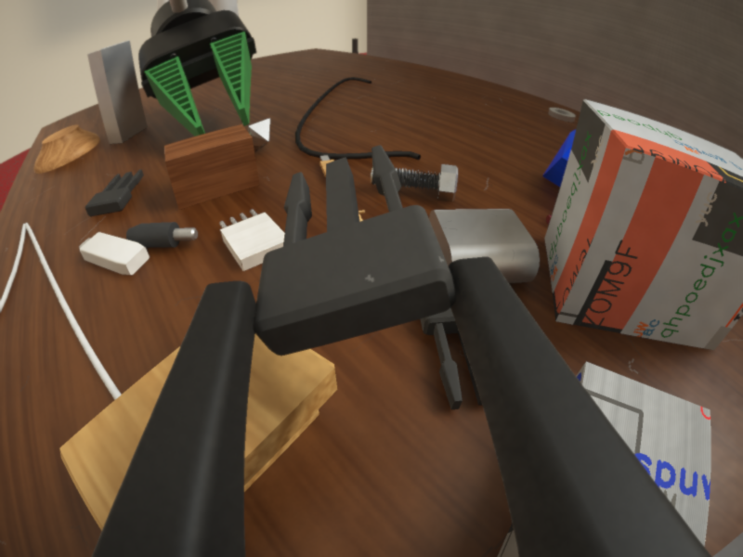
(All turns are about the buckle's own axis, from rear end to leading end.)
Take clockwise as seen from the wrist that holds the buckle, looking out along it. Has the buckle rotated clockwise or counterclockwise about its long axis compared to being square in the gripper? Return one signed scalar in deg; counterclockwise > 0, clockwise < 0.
15
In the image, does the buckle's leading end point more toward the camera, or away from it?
Away
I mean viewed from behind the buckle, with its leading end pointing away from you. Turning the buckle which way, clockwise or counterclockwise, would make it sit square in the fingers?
Clockwise
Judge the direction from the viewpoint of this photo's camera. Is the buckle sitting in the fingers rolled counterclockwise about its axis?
Yes
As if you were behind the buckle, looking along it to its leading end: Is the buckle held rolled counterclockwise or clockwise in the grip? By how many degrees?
15 degrees counterclockwise
